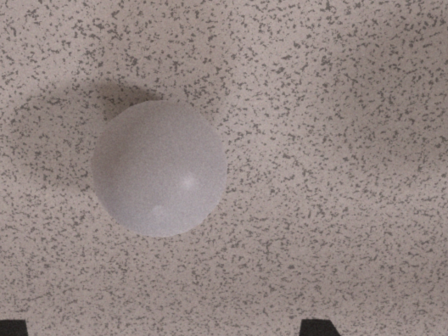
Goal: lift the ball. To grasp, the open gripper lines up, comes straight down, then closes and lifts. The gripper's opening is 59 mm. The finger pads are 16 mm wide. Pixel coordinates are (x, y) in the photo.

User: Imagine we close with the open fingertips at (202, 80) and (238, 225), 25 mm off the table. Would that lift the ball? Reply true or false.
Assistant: false
